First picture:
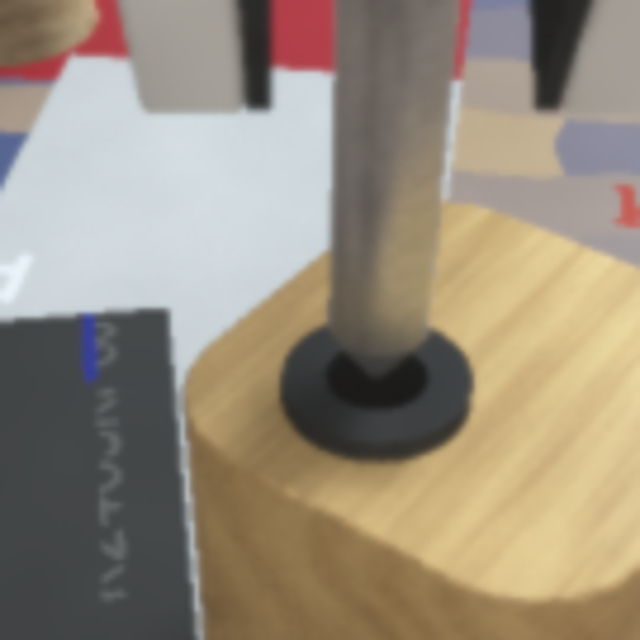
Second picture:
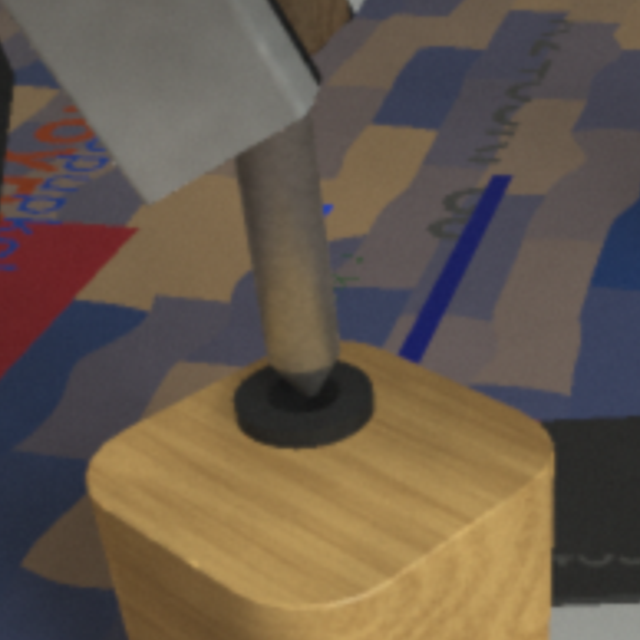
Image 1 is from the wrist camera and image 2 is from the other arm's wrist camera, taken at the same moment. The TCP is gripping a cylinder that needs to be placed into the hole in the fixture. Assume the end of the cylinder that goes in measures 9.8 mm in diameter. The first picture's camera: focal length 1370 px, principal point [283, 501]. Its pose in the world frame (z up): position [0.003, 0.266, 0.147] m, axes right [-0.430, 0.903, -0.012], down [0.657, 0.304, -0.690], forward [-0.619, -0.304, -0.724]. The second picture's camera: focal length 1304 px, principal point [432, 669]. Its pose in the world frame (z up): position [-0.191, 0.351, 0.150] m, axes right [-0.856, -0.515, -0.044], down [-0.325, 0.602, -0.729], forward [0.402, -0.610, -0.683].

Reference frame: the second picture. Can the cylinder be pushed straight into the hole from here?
No. Shift the cylinder 0.8 mm left. Then guide it straight in.
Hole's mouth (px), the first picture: [376, 375]
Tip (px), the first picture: [376, 368]
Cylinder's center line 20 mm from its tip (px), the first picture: [386, 199]
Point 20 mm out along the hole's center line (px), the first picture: [385, 204]
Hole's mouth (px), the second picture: [303, 393]
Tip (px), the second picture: [309, 391]
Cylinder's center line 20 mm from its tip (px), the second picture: [289, 252]
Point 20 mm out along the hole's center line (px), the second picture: [285, 253]
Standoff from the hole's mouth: 0.2 mm
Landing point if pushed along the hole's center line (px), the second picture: [309, 393]
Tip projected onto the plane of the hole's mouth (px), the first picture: [376, 369]
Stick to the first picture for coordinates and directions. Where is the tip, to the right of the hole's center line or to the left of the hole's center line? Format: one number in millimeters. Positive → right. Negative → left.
-0.1
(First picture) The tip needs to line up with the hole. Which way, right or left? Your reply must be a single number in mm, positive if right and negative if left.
0.1
